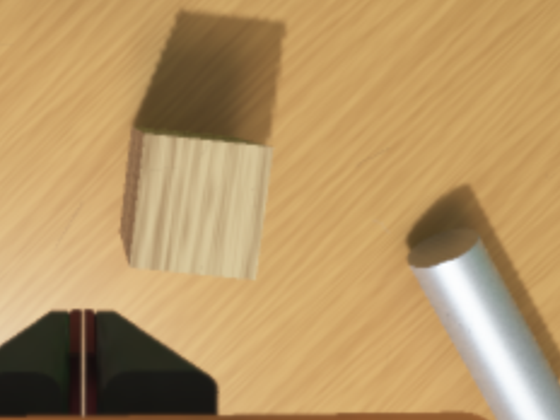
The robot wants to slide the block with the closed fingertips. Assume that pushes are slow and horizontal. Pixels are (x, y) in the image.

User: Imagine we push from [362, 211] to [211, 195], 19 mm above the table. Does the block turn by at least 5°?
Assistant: No
